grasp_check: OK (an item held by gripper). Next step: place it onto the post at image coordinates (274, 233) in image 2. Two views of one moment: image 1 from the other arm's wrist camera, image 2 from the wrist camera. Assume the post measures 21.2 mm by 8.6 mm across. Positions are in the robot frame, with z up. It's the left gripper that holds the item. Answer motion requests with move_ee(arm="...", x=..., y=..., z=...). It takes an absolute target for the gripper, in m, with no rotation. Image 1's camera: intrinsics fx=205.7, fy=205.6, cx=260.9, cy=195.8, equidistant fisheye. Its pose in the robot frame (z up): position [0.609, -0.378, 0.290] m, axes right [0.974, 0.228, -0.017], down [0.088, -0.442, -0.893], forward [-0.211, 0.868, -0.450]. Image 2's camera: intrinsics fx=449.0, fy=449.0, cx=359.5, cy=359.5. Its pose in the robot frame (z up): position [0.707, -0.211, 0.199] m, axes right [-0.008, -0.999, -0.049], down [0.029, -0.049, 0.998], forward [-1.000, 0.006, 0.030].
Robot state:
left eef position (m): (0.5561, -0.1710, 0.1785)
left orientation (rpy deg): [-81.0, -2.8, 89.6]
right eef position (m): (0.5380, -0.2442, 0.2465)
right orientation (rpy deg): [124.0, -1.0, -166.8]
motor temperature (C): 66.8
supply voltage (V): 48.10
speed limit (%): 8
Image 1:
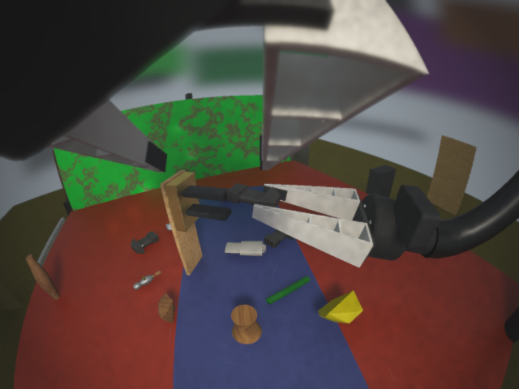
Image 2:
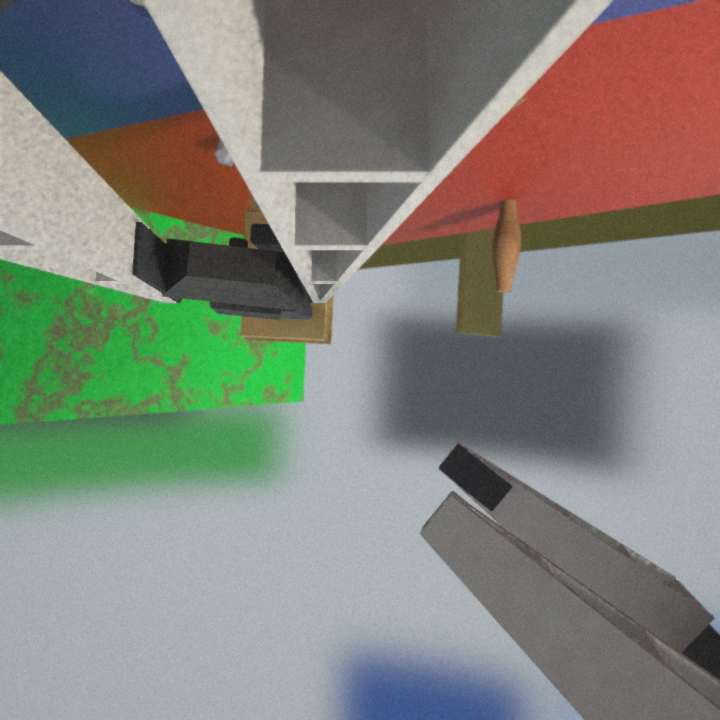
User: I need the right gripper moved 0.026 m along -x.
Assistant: move_ee(arm="right", x=0.5120, y=-0.2442, z=0.2465)
